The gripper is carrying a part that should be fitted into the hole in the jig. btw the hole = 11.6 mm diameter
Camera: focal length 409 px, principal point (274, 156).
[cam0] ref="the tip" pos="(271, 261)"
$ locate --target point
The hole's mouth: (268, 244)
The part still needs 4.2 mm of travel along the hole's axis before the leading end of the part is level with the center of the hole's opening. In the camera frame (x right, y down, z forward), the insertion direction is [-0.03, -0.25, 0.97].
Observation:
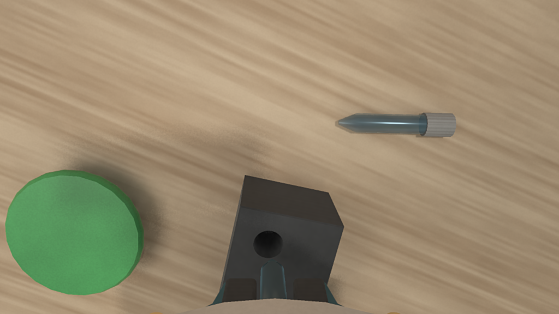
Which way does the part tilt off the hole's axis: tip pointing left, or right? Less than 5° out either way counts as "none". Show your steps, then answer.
Tip at (271, 261)
20 mm back along its center line: (273, 291)
If it were straight, that would be at (273, 291)
The difference has a component of 0.0 px right
At about 3.02 px/mm, that's 0.0 / 3.02 = 0.0 mm
Its back end leans asin(0.0 / 20) = 0° that way
So: none

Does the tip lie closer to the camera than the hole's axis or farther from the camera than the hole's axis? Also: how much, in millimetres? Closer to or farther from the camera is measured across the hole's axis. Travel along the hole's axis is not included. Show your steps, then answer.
Tip at (271, 261), hole at (268, 244)
Gap along the axis ≈ 4.2 mm
Pushed straight in, it lands at (271, 256)
Its miss has a component of 11.7 px farther from the camera
Scale that way ≈ 2.35 px/mm
Offset = 11.7 / 2.35 = 5.0 mm
So: 5.0 mm farther

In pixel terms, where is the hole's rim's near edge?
(267, 230)

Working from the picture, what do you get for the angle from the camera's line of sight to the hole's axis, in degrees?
27

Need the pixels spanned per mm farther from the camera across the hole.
2.4

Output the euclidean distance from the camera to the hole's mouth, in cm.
16.1 cm

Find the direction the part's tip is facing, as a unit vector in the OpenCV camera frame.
[-0.03, -0.24, 0.97]

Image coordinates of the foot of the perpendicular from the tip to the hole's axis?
(268, 249)
